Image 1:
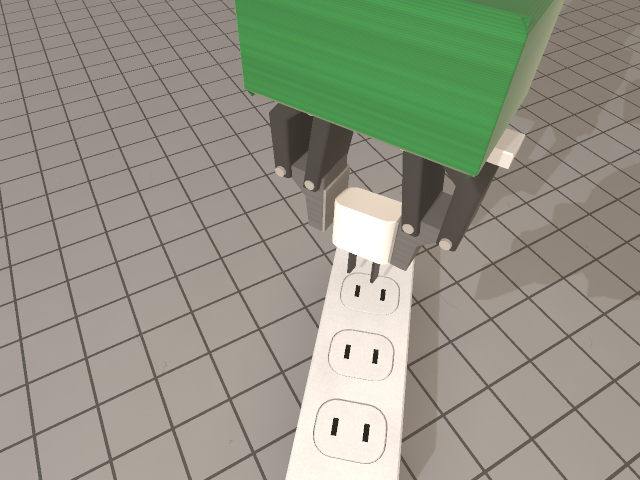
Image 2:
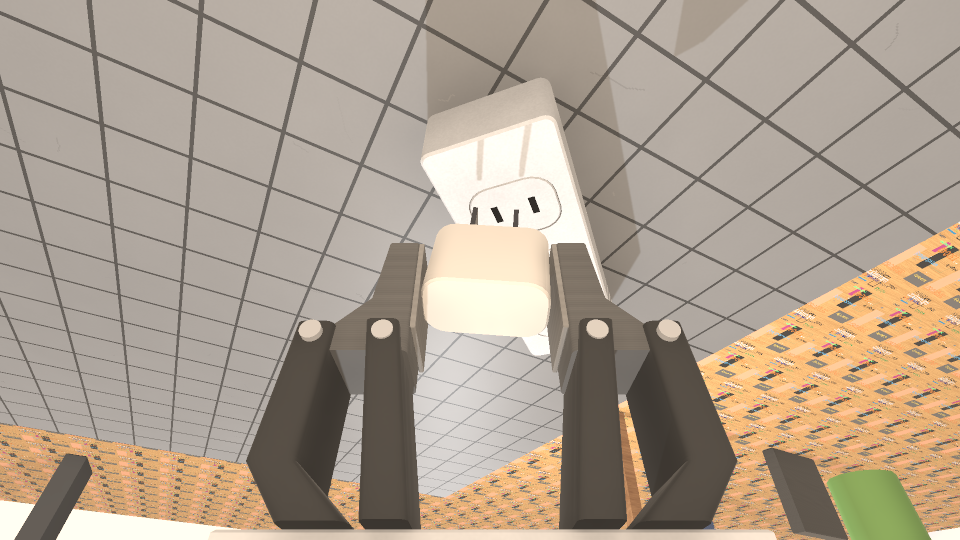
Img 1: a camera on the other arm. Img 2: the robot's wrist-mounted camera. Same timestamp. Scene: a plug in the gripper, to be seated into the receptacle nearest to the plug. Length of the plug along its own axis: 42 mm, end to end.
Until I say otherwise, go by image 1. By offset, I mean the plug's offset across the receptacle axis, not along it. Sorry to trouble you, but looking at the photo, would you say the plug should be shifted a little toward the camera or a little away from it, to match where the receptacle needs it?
toward

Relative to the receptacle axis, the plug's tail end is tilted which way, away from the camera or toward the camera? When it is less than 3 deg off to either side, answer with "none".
Away

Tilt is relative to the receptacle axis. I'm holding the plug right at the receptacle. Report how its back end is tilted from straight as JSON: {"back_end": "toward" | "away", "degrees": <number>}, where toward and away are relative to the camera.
{"back_end": "away", "degrees": 10.8}

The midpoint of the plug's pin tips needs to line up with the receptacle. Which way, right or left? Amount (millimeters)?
Right, 5 mm

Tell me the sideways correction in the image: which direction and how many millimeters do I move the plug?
Right, 5 mm

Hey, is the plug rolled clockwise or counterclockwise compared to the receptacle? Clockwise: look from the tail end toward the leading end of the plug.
Clockwise

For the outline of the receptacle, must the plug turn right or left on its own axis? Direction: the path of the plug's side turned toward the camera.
Right
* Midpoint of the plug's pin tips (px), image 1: [362, 275]
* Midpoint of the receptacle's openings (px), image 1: [370, 292]
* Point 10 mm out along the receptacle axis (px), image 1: [371, 281]
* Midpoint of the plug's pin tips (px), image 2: [495, 216]
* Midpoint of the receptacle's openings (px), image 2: [515, 210]
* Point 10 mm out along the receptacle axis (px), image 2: [516, 231]
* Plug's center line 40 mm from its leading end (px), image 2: [485, 303]
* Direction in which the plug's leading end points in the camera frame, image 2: [0.09, -0.63, 0.77]
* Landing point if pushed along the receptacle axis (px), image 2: [495, 202]
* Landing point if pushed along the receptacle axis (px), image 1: [361, 282]

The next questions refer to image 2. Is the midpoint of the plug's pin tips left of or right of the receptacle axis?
Left
